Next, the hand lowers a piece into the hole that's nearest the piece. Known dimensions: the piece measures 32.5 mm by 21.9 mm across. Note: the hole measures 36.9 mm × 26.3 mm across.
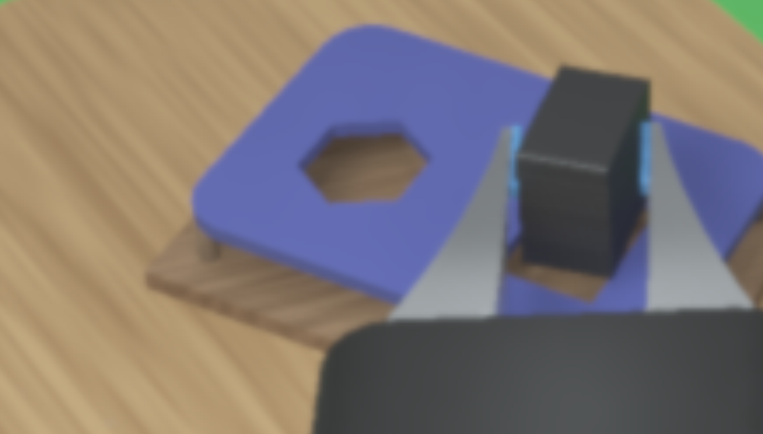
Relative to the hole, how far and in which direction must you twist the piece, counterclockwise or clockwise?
Twist it 10° clockwise.
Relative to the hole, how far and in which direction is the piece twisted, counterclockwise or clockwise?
It's twisted 10° counterclockwise.
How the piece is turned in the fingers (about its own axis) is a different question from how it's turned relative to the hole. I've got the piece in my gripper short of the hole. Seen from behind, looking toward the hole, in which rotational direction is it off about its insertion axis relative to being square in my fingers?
Clockwise
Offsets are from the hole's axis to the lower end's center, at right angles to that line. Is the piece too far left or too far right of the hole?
right
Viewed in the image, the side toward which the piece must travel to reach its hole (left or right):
Left
